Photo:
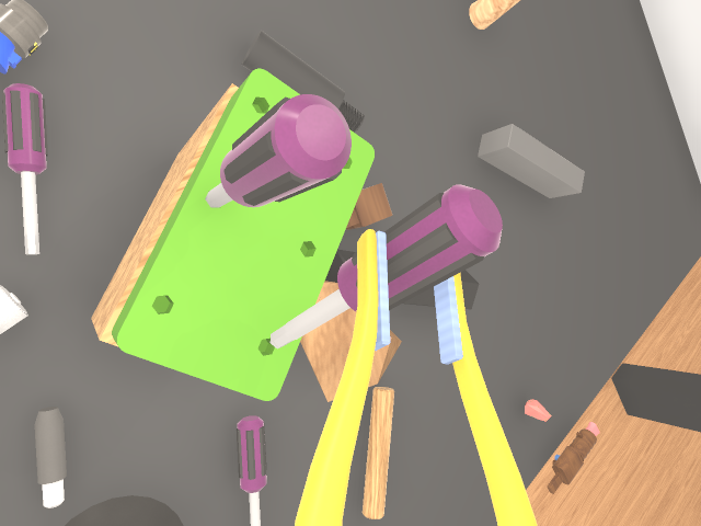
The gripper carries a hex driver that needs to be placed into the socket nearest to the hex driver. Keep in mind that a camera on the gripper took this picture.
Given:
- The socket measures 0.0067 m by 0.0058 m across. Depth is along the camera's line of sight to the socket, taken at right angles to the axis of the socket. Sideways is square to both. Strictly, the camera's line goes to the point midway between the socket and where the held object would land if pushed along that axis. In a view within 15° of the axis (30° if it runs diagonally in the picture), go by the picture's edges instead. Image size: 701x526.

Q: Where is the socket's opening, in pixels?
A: (266, 346)
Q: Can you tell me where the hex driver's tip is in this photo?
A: (276, 340)
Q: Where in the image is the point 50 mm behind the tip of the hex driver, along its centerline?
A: (371, 281)
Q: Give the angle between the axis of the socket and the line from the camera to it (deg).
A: 21 degrees
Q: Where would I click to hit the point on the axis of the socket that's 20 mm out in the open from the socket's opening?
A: (288, 354)
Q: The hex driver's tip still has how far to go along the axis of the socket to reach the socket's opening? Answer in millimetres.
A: 9.1 mm
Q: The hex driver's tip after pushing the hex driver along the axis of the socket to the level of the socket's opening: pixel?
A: (267, 337)
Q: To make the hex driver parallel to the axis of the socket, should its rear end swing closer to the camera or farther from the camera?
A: Closer
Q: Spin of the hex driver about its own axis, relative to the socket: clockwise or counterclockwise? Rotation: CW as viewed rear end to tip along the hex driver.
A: Counterclockwise
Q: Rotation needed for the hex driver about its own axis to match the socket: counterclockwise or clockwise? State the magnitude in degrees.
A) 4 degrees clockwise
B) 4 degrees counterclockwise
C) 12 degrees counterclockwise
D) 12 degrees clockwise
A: D
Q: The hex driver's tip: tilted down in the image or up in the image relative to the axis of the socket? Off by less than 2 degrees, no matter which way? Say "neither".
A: Down
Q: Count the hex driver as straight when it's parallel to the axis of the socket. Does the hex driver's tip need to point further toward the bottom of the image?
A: No
